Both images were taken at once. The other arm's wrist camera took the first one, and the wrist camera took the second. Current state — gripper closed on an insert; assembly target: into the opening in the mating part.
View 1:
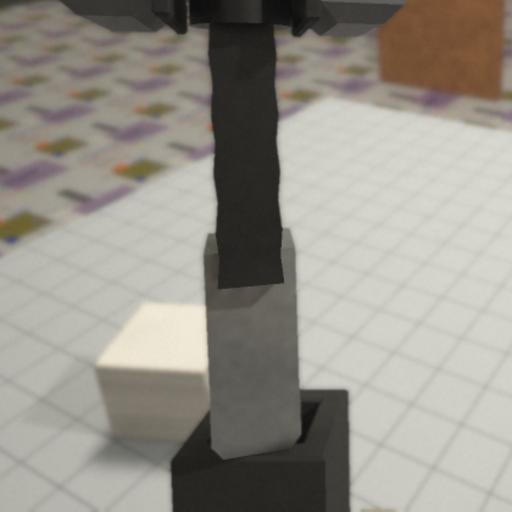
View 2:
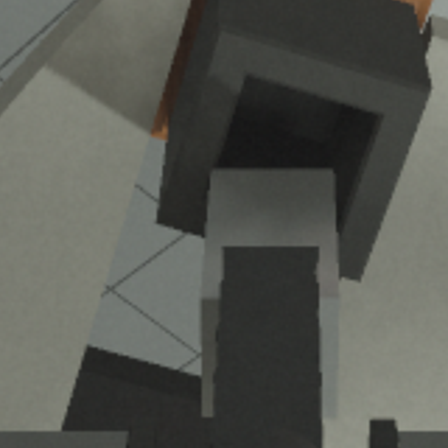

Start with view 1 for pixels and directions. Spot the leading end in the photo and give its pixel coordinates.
(257, 436)

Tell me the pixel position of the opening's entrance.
(268, 419)

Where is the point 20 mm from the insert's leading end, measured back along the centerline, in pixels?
(250, 263)

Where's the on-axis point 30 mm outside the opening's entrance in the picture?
(262, 168)

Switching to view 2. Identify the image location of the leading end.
(272, 213)

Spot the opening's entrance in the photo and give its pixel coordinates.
(291, 159)

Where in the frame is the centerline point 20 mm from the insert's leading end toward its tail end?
(270, 339)

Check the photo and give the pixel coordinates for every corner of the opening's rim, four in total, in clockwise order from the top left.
(245, 76), (378, 116), (334, 238), (205, 201)

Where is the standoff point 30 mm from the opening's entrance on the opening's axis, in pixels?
(296, 341)

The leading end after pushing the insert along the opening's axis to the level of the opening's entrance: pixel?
(272, 211)

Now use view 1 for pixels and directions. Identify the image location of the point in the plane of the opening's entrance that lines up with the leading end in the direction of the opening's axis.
(257, 439)

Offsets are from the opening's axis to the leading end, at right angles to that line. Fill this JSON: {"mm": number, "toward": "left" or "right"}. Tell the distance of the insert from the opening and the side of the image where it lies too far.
{"mm": 1.3, "toward": "left"}

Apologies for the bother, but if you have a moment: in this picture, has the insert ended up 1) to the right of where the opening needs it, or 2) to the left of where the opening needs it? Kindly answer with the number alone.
2

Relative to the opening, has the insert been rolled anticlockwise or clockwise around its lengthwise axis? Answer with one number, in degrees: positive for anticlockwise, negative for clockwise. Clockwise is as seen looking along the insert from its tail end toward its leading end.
17.3

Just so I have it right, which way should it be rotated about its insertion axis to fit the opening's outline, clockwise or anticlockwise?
Clockwise

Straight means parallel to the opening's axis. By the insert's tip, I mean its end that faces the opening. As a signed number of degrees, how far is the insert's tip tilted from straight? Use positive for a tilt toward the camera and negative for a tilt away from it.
-1.7°

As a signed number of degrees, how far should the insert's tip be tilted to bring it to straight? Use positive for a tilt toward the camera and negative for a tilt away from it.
+1.7°

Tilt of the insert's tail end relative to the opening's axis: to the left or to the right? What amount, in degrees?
0.5 degrees left

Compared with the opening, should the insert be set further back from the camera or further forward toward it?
Further back

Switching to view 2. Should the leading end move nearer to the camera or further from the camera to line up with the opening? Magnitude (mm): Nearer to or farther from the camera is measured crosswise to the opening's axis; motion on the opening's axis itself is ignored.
4.2 mm nearer

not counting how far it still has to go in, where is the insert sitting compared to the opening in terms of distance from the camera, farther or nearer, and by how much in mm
farther, 4.2 mm
